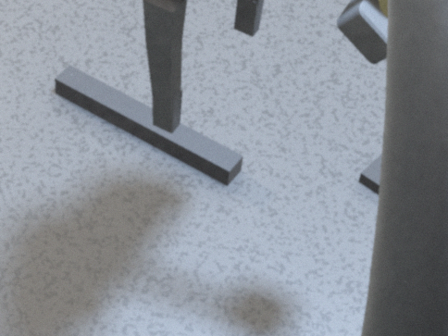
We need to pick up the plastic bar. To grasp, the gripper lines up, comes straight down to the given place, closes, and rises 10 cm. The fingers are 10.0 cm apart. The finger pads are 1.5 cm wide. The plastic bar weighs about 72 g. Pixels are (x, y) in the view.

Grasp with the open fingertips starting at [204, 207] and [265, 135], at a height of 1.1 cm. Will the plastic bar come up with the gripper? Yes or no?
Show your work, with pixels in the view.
Way in: clear.
The fingers overlap it by 0.9 cm from their tips.
Width at the pads: 2.1 cm
Once gripped, the pads press on it head-on.
Weight: about 72 g
Center of mass: [146, 123], 9.1 cm horizontally from the middle of where it's gripped
The pads can hold that.
Answer: Yes
